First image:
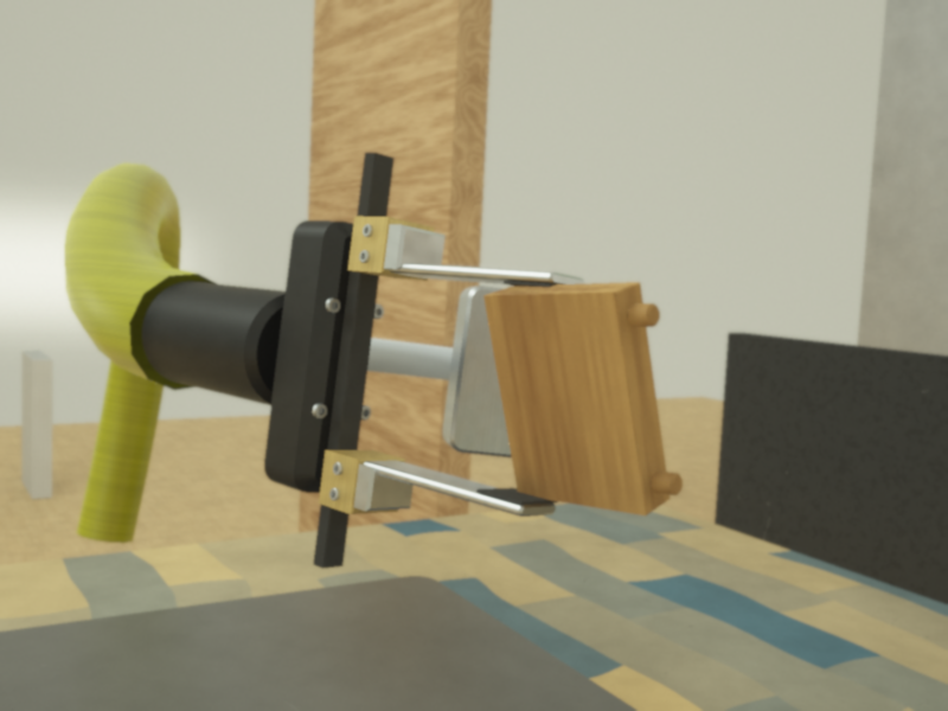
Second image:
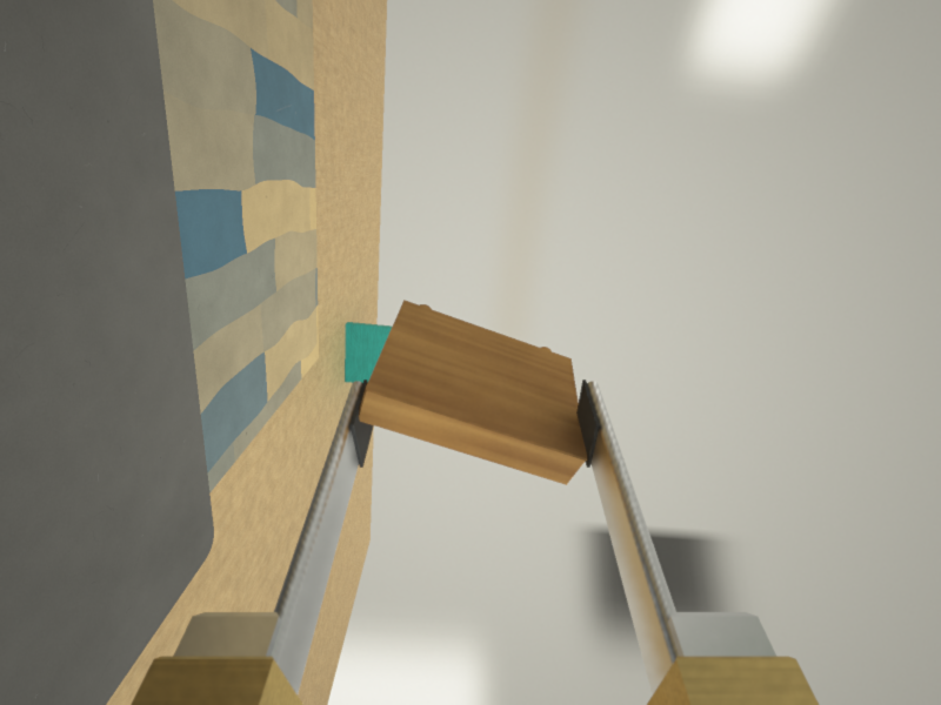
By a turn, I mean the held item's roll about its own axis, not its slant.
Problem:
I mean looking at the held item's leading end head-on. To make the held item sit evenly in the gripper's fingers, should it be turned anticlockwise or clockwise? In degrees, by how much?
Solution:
Clockwise, 20°

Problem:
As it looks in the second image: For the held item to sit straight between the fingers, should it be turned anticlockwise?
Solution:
Yes

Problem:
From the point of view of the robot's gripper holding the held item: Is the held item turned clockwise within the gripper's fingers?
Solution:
Yes

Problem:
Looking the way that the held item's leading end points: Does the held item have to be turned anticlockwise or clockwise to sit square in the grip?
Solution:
Anticlockwise
